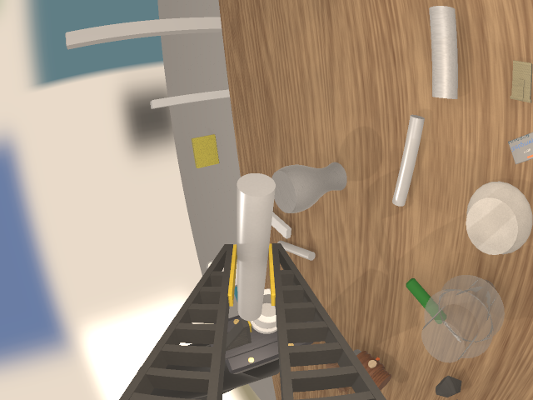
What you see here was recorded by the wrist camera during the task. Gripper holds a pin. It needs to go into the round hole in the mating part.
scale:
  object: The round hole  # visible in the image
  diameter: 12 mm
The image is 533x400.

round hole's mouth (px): [268, 305]
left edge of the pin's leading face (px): [237, 310]
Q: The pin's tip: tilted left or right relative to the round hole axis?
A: left
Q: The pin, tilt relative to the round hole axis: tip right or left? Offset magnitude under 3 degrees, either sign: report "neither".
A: neither
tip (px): [249, 310]
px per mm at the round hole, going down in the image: 1.9
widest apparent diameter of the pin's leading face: 24 px
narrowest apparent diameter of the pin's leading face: 20 px
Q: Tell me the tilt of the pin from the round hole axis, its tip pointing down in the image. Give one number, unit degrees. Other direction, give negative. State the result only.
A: 16
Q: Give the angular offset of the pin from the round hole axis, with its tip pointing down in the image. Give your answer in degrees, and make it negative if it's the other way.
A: 16
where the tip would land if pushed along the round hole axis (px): [249, 311]
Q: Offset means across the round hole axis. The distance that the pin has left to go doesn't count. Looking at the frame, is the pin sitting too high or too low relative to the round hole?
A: Too low
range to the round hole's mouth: 15.5 cm
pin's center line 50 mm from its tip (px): [253, 244]
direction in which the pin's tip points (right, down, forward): [-0.07, 0.76, 0.64]
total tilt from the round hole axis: 16 degrees
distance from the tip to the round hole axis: 10 mm
